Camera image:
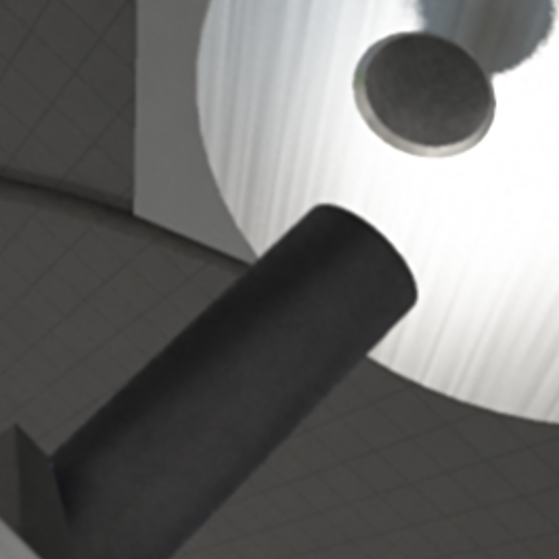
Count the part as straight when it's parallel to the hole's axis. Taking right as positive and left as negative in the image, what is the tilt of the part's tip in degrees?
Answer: 12°

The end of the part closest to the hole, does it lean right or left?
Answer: It leans right.

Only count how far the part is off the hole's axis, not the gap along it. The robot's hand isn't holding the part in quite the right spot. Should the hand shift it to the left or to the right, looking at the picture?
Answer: It should shift it to the left.

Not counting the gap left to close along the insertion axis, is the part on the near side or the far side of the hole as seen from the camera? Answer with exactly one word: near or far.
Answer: far

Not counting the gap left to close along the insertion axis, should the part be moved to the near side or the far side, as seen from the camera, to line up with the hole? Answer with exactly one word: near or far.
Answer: near

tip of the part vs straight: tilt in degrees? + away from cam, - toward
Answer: -17°
